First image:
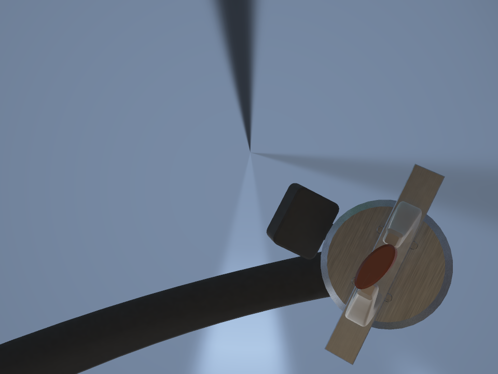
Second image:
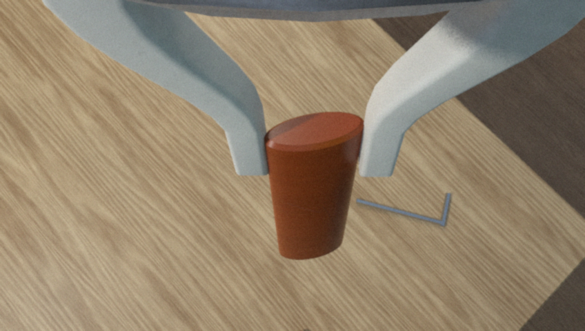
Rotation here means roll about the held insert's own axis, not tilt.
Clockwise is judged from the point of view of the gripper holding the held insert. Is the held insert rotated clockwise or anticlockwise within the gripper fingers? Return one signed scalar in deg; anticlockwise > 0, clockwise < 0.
14
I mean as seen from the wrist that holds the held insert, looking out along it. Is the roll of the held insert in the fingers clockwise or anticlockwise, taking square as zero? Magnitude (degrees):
14 deg anticlockwise
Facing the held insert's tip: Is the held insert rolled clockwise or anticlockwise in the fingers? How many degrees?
14 deg clockwise
